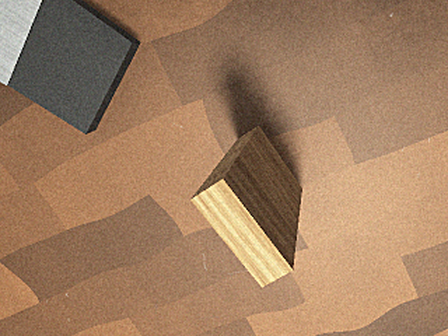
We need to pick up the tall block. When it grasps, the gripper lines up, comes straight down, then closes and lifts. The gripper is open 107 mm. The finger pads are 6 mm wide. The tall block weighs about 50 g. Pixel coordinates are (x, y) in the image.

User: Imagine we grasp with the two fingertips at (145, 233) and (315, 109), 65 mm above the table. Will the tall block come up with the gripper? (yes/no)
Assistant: yes
